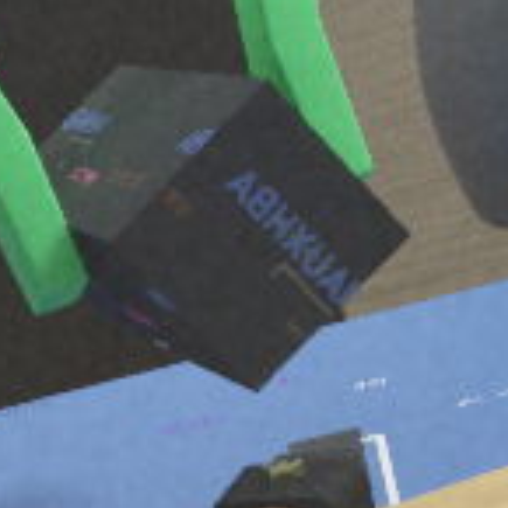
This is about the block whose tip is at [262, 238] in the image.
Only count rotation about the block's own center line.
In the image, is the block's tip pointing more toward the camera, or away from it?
Toward
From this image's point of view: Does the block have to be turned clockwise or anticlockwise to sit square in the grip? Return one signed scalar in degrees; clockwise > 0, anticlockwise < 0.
26
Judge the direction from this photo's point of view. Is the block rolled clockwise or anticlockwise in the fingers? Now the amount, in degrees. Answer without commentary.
26 degrees anticlockwise
